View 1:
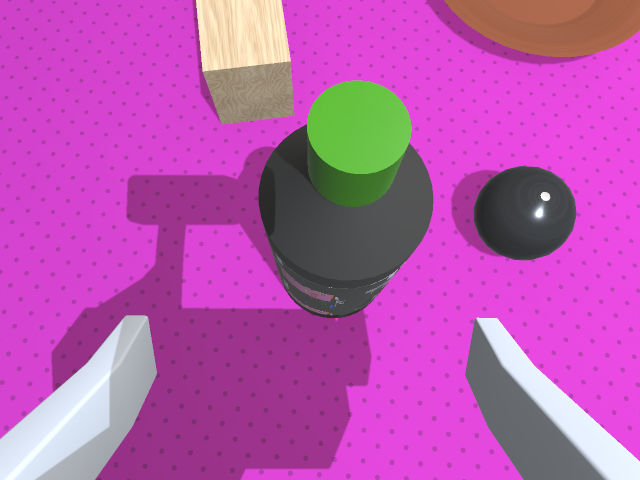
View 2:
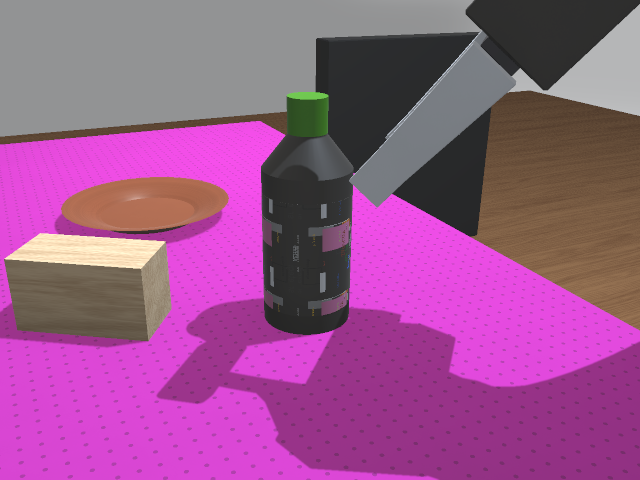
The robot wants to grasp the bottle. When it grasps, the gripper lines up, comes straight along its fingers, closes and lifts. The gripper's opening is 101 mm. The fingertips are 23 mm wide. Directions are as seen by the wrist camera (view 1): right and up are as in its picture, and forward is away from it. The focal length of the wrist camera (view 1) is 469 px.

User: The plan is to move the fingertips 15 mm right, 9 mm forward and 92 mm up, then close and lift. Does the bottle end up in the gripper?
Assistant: Yes

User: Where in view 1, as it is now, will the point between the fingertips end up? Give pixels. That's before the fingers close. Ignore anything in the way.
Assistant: (356, 69)

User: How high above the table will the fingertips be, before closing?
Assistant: 141 mm

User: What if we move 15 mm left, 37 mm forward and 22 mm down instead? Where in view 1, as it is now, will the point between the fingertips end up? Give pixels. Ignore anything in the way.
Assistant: (275, 382)

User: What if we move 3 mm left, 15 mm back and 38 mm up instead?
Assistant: (301, 225)
